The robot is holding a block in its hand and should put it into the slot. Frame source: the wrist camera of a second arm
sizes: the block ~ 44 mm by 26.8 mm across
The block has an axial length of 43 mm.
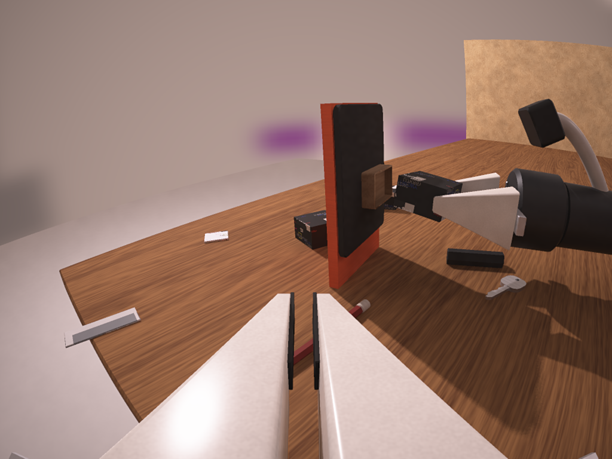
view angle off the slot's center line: 71 degrees
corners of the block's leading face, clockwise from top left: (398, 175), (419, 170), (414, 198), (392, 206)
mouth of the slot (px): (384, 186)
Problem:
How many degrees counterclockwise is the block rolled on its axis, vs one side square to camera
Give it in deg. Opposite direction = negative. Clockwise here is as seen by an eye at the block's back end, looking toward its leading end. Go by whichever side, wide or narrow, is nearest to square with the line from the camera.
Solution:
14
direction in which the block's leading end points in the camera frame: [-0.73, -0.33, 0.60]
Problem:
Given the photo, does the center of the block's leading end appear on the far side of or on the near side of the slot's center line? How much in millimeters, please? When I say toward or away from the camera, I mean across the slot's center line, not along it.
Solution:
Can't tell exactly from this view: somewhere between 14.0 mm to the near side and 2.0 mm to the near side. A closer look or another angle would help.
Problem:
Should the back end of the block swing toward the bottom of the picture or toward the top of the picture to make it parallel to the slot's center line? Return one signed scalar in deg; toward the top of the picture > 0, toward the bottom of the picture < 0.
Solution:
10
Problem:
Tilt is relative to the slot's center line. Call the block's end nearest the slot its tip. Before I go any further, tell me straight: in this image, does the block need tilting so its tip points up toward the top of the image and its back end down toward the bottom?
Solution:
No
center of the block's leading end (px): (407, 187)
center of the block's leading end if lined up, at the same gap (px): (408, 188)
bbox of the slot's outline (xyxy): [375, 166, 392, 208]
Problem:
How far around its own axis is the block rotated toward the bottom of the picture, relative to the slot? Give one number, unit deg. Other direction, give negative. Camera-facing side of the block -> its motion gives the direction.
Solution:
-4
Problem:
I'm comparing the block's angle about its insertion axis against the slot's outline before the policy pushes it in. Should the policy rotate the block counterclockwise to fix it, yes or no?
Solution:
Yes.
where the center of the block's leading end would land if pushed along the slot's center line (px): (382, 185)
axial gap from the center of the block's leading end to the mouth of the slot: 23.4 mm
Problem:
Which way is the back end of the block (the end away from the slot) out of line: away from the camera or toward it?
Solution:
Toward it
